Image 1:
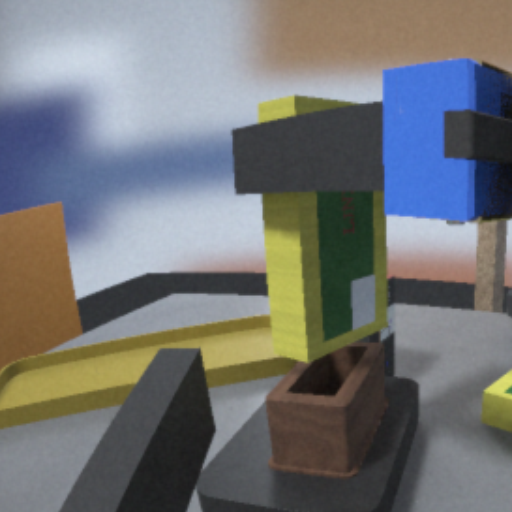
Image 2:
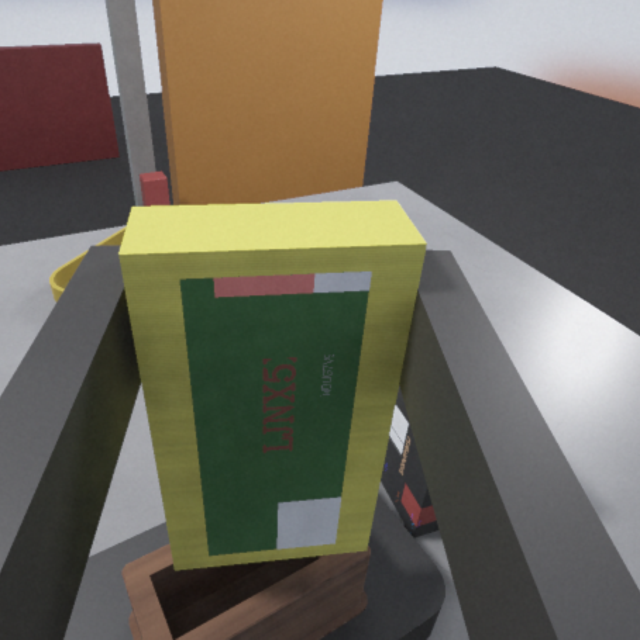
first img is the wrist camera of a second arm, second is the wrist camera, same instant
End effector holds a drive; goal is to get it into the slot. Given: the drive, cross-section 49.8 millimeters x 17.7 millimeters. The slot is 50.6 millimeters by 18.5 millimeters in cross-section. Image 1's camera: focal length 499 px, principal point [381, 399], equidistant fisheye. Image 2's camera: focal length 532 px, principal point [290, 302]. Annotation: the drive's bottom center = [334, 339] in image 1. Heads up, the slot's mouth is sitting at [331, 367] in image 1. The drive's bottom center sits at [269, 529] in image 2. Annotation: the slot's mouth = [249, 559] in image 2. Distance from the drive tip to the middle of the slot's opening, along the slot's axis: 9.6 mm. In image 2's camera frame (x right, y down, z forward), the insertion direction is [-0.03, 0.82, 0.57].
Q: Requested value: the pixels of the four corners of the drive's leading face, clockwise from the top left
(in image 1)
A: [274, 353], [355, 320], [387, 326], [308, 362]
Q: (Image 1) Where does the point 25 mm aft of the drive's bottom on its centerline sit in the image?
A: [331, 277]
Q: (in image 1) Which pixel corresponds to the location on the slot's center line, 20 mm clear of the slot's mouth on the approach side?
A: [328, 318]
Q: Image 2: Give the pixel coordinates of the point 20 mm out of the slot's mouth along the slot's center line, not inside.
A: [247, 517]
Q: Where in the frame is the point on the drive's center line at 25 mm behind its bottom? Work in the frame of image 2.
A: [270, 470]
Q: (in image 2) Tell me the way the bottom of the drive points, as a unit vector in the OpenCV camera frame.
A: [-0.03, 0.82, 0.57]
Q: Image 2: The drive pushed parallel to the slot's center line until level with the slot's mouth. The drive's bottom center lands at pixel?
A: [269, 548]
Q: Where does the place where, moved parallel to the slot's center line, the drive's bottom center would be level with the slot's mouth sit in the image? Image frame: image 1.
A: [335, 361]
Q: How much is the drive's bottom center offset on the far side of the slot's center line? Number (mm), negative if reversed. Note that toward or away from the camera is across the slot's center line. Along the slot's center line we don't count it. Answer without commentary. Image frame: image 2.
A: 3.0
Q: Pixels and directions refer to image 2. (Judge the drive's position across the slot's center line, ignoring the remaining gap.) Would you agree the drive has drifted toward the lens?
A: No
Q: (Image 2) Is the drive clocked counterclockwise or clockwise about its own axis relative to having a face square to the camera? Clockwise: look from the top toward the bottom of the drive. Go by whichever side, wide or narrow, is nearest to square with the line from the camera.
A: Counterclockwise
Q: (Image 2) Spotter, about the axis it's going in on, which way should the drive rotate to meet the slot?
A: Counterclockwise
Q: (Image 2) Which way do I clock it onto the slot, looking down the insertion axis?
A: Counterclockwise
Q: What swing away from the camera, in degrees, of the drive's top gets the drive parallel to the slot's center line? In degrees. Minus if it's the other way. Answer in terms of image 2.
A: 0
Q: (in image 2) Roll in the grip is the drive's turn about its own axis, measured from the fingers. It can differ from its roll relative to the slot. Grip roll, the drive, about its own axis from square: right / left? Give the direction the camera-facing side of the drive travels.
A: Right
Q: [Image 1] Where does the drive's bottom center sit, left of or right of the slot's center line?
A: Right
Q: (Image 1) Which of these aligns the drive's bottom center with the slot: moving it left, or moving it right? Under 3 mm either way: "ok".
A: ok
